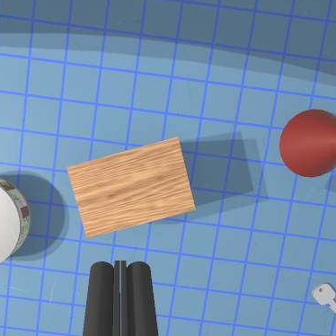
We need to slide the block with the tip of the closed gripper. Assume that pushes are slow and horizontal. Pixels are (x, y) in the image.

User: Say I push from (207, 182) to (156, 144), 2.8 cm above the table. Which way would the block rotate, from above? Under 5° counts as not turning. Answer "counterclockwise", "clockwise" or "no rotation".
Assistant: counterclockwise
